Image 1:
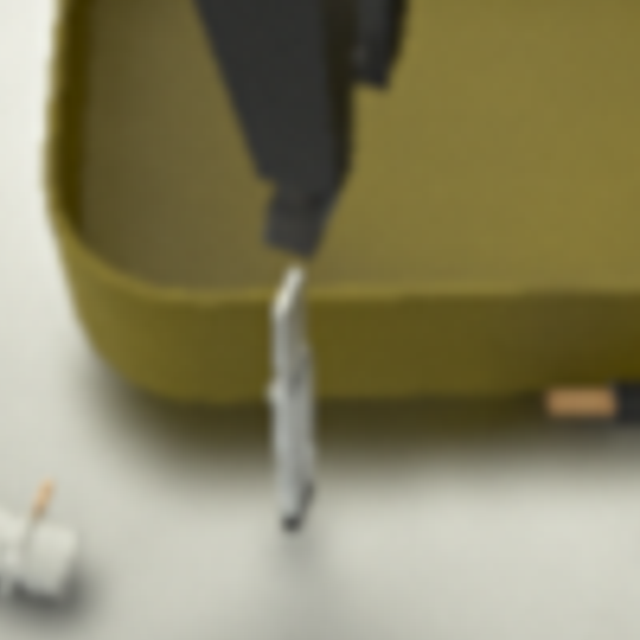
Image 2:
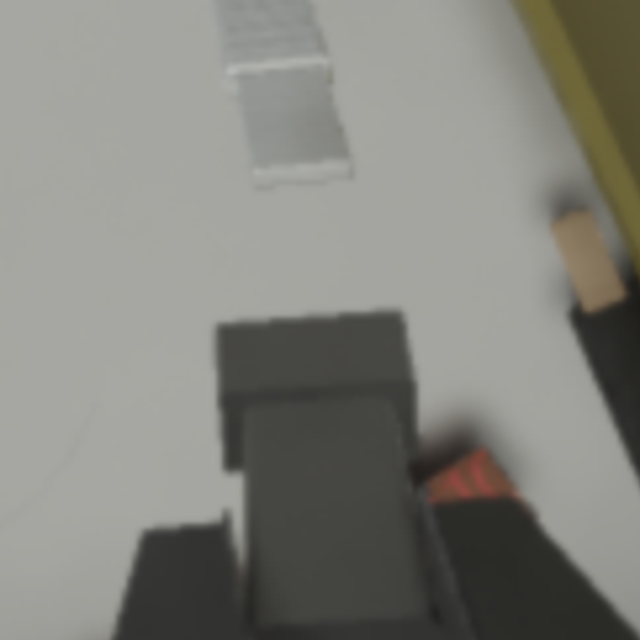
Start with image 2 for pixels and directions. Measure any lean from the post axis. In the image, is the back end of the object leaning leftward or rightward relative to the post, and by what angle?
Leftward, 3.2°
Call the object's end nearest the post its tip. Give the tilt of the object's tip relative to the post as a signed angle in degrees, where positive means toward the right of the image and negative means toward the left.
+3.2°
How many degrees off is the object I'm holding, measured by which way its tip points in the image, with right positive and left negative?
3.2°
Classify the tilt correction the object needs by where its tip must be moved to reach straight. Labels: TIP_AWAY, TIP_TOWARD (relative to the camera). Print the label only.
TIP_AWAY
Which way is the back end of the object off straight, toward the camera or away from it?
Away from the camera, by 6.2°.
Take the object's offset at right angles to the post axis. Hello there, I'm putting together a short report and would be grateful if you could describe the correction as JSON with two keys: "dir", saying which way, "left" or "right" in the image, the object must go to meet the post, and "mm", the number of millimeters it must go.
{"dir": "right", "mm": 2.8}
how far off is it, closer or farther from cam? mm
farther, 3.5 mm
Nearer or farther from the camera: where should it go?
nearer
